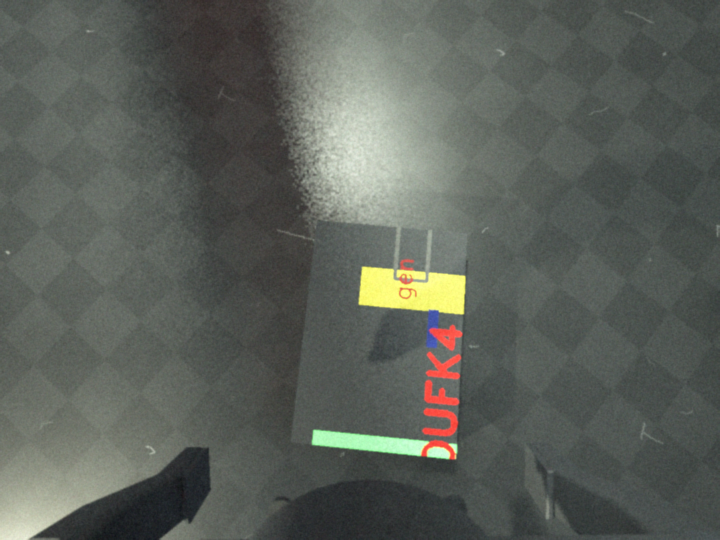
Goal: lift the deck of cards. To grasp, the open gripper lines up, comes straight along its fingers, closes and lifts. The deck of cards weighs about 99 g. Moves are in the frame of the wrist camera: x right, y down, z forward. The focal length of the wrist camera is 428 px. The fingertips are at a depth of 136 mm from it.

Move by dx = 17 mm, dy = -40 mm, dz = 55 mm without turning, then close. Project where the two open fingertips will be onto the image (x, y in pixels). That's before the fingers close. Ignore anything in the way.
[292, 323] and [515, 319]

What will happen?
It's held firmly, and lifts cleanly.

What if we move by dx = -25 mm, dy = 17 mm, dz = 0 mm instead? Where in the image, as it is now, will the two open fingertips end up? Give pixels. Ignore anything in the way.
[130, 522] and [444, 518]
